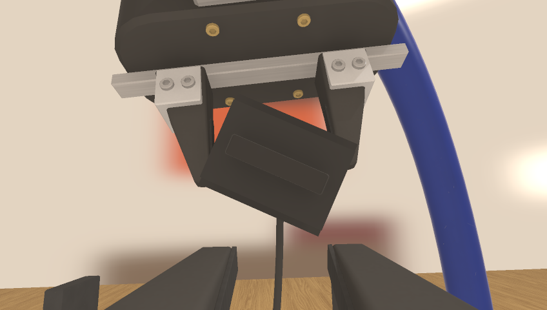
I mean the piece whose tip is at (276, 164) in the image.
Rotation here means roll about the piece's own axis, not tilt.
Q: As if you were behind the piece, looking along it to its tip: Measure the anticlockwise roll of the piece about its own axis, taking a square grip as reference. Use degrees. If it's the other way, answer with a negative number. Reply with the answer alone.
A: 30

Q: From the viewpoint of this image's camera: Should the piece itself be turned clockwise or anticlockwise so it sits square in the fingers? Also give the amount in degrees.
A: Anticlockwise, 30 degrees

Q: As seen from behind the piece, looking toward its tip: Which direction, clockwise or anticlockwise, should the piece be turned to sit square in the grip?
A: Clockwise
